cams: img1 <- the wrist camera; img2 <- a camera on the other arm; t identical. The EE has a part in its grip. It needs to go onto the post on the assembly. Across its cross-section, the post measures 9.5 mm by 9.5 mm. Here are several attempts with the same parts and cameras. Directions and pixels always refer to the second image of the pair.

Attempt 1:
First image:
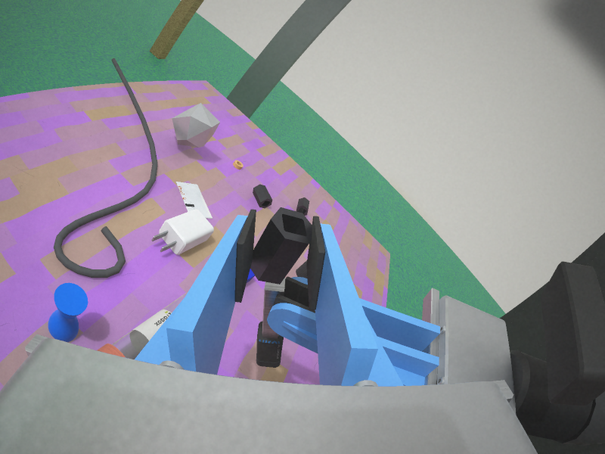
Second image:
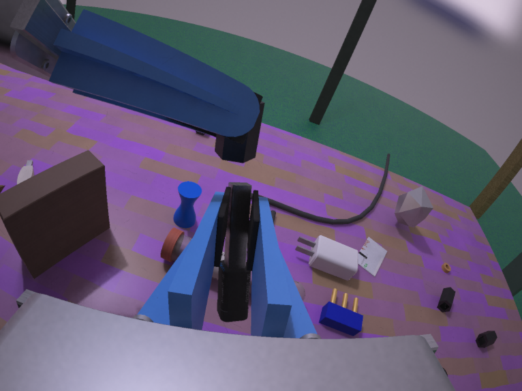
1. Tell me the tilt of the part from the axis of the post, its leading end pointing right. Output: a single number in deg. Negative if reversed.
-3
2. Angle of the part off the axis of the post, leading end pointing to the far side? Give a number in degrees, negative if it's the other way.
+20
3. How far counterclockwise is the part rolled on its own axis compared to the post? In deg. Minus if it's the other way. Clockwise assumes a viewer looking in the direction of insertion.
+11
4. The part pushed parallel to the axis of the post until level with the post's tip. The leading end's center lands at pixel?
(232, 182)
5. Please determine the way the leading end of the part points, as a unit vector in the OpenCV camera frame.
[-0.16, 0.85, 0.50]

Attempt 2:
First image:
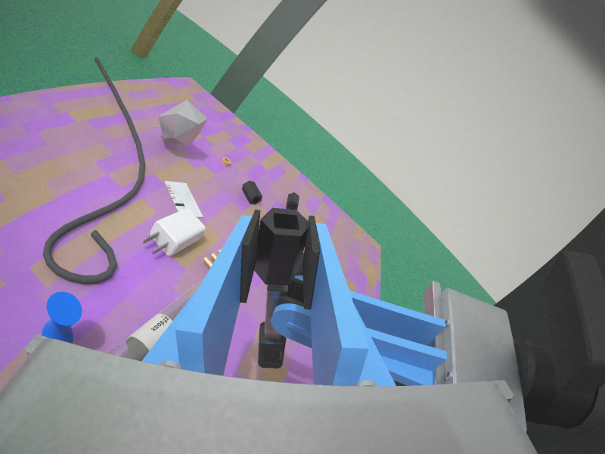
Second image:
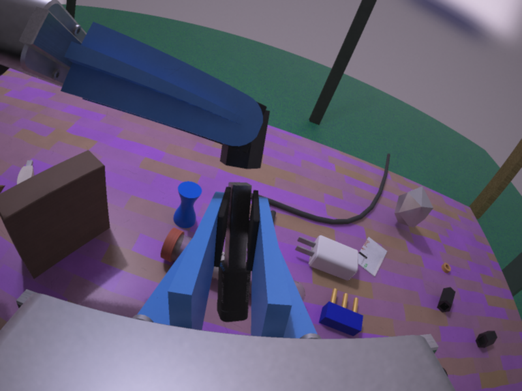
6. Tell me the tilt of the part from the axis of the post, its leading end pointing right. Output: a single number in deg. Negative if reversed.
-4
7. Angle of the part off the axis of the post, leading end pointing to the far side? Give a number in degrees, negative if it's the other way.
+4
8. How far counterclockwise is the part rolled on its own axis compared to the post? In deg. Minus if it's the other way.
+5
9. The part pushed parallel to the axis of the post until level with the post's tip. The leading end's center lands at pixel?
(238, 183)
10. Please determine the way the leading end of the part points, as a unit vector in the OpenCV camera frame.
[-0.16, 0.96, 0.24]

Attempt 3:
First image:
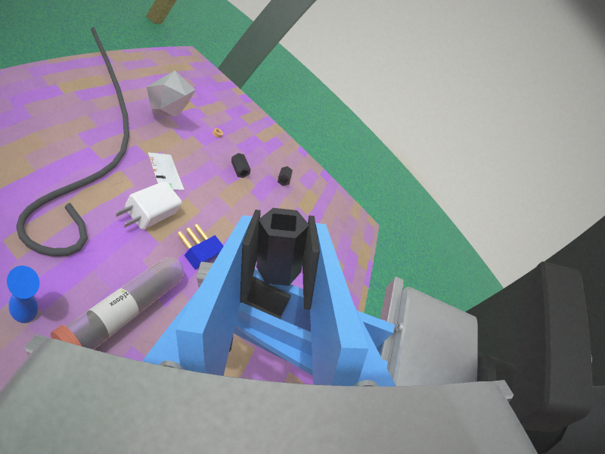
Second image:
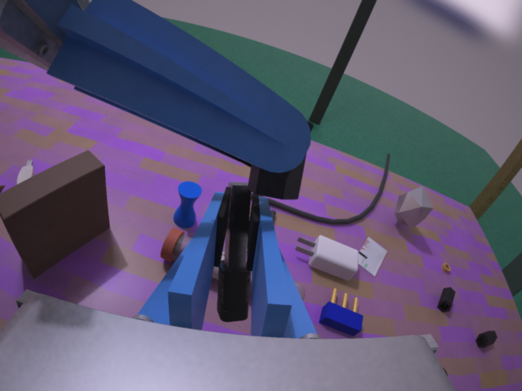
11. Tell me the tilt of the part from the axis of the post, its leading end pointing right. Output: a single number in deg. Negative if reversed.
-5
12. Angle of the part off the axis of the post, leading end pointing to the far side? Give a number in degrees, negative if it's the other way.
-3
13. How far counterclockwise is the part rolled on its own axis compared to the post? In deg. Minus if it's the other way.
0
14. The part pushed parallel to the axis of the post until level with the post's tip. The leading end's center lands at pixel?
(272, 197)
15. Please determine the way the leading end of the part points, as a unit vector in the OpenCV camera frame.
[-0.17, 0.98, 0.14]

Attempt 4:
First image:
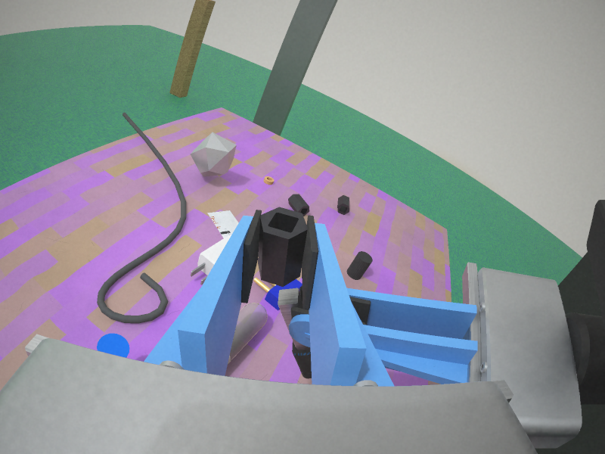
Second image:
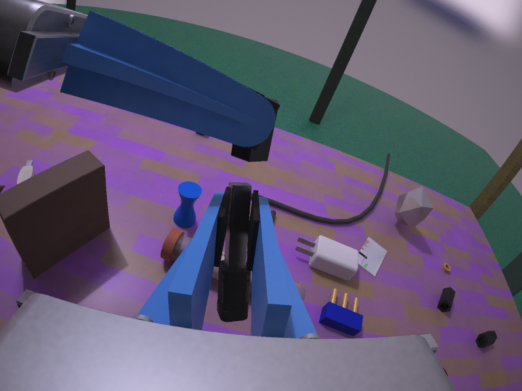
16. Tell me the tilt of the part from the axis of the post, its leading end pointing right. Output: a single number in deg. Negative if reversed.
-5
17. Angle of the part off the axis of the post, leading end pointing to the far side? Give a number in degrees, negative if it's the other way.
+17
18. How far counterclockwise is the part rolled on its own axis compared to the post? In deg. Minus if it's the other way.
-15
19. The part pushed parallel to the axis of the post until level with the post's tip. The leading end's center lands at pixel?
(247, 183)
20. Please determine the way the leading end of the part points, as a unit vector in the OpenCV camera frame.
[-0.17, 0.87, 0.46]

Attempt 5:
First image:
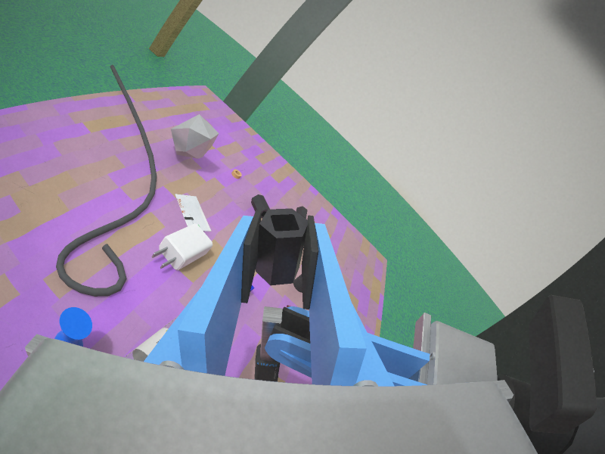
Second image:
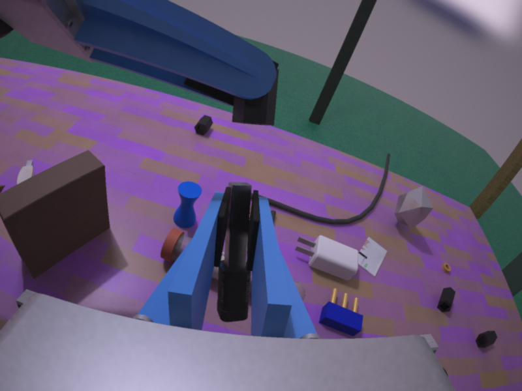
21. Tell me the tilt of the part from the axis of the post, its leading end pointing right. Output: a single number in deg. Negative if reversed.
0
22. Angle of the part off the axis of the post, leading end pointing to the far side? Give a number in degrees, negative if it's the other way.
+1
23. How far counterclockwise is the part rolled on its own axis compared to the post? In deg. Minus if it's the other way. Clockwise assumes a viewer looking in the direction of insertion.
+16
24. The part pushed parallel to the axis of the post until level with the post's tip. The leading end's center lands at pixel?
(248, 184)
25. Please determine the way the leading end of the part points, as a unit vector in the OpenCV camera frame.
[-0.09, 0.97, 0.21]
